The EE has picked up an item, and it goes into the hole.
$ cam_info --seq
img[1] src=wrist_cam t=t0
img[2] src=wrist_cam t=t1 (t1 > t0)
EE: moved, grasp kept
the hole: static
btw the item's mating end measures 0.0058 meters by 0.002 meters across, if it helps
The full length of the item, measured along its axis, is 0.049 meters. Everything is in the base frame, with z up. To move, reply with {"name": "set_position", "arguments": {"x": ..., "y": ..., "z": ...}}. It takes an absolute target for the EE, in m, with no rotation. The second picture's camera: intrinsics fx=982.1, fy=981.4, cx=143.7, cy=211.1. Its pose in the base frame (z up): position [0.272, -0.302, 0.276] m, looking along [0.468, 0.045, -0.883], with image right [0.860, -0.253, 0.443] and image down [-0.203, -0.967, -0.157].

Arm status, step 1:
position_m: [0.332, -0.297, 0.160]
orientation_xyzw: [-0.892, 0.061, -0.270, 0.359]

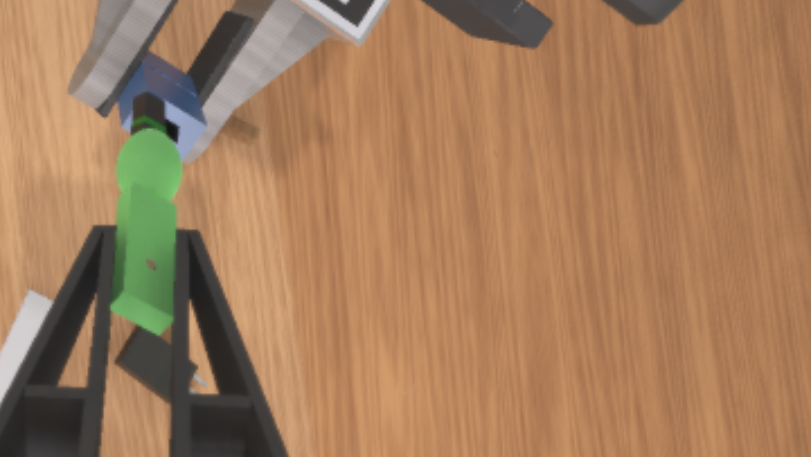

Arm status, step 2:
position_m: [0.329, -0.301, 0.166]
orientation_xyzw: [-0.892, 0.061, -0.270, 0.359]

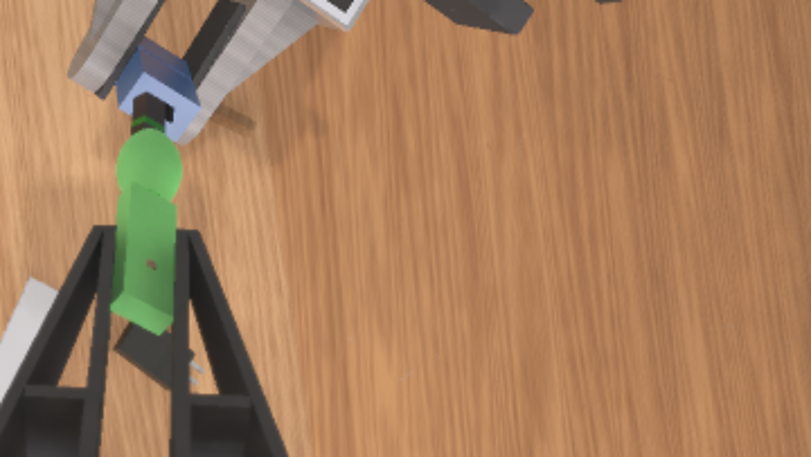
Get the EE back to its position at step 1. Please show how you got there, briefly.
Now at [0.329, -0.301, 0.166]
Move by [0.003, 0.004, -0.006]
x: 0.329 + 0.003 = 0.332
y: -0.301 + 0.004 = -0.297
z: 0.166 - 0.006 = 0.160
Answer: {"name": "set_position", "arguments": {"x": 0.332, "y": -0.297, "z": 0.160}}
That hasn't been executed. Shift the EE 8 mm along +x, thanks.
{"name": "set_position", "arguments": {"x": 0.337, "y": -0.301, "z": 0.166}}
